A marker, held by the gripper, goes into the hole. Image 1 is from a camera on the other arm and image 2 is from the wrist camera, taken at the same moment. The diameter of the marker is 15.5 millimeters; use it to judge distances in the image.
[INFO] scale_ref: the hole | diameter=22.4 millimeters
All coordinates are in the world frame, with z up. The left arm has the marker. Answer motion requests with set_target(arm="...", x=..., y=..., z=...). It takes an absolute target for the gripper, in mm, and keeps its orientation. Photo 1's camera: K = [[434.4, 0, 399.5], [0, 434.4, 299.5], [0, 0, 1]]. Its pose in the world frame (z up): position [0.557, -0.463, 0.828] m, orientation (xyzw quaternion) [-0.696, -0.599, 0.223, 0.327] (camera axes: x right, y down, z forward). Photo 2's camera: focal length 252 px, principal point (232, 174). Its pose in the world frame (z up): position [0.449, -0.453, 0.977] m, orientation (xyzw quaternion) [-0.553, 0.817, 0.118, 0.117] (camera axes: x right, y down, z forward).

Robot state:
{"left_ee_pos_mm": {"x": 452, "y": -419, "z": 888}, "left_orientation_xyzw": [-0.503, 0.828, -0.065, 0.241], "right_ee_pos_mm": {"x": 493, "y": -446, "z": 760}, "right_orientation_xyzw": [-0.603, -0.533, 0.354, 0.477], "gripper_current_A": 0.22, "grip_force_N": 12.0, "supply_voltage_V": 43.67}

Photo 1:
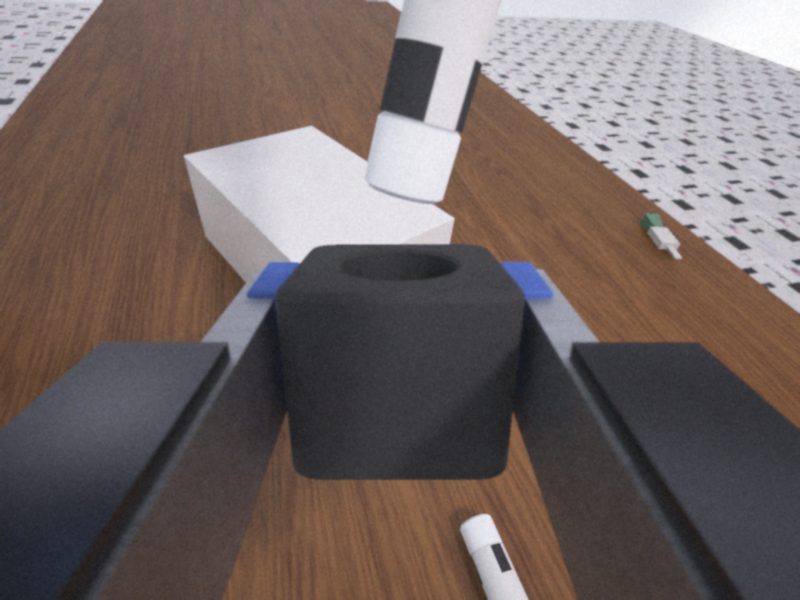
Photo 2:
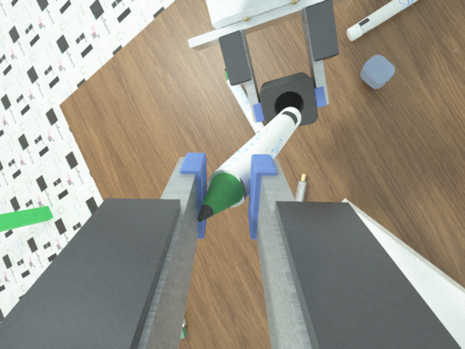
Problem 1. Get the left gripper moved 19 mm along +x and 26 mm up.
set_target(arm="left", x=471, y=-419, z=914)

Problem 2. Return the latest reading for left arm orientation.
[-0.503, 0.828, -0.065, 0.241]

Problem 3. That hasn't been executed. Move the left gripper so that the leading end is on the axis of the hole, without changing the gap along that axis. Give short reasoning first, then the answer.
Now at {"x": 452, "y": -419, "z": 888}
Move by {"x": 5, "y": -2, "z": 2}
x: 452 + 5 = 457
y: -419 - 2 = -421
z: 888 + 2 = 890
So: set_target(arm="left", x=457, y=-421, z=890)
